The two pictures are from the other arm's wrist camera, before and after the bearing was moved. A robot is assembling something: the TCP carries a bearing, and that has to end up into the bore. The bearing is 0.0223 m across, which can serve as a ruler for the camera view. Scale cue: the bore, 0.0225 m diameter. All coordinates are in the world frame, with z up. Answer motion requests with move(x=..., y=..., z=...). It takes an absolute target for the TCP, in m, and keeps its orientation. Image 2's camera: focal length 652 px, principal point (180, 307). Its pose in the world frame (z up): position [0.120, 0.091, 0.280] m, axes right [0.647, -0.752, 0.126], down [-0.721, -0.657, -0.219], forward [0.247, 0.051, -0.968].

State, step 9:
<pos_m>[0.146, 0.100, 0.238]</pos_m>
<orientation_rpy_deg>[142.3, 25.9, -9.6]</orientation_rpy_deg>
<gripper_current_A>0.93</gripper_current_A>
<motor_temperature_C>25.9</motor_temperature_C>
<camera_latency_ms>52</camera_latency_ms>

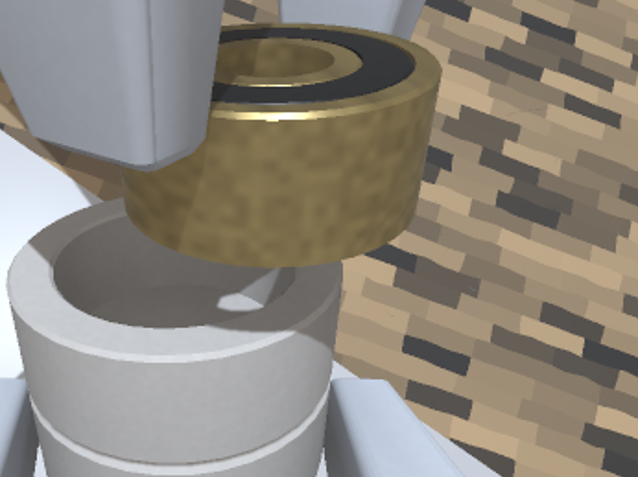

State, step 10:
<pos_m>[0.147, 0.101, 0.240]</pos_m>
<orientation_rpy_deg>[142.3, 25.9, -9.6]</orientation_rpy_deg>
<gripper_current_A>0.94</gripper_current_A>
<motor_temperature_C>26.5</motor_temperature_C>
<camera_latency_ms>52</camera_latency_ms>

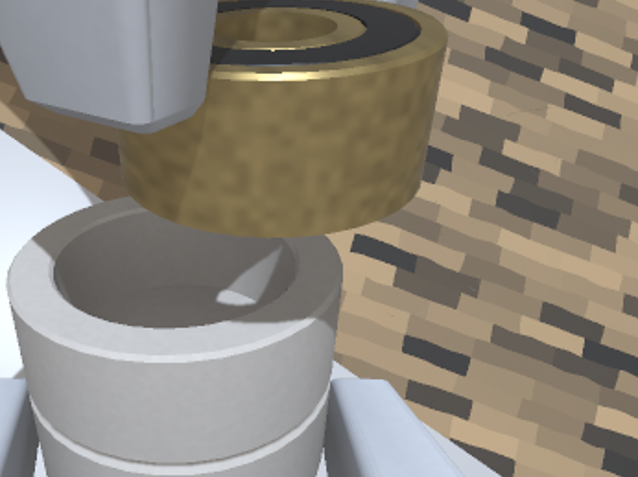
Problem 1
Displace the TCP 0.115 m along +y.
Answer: move(x=0.147, y=0.216, z=0.240)
